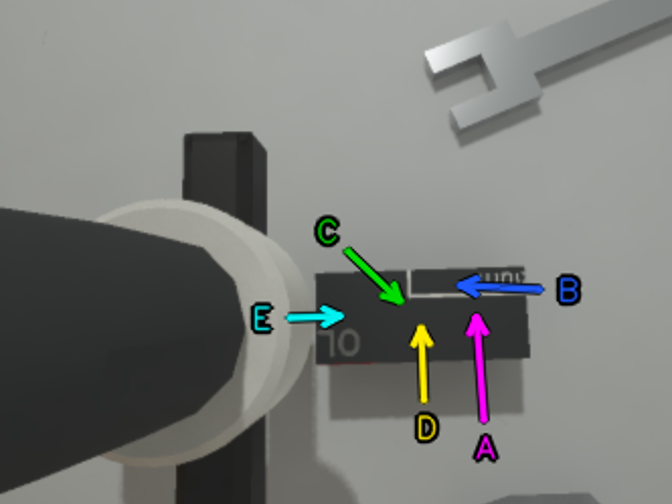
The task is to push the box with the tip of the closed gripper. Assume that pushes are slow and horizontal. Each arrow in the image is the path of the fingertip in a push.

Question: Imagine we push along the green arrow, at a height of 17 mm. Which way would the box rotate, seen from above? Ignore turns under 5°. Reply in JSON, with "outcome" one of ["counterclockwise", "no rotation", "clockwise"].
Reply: {"outcome": "counterclockwise"}
